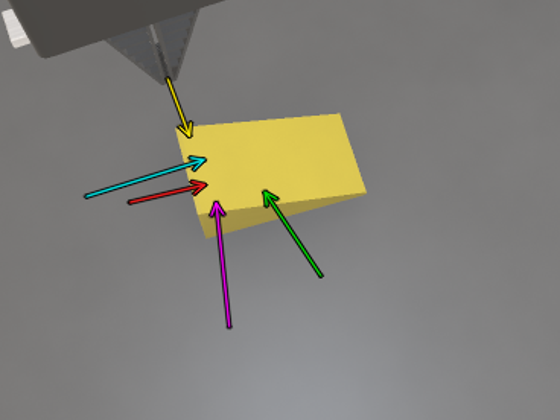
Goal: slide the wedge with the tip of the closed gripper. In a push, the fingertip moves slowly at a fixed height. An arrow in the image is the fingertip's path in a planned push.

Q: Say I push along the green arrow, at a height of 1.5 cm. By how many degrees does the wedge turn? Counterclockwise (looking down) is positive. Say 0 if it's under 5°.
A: 0
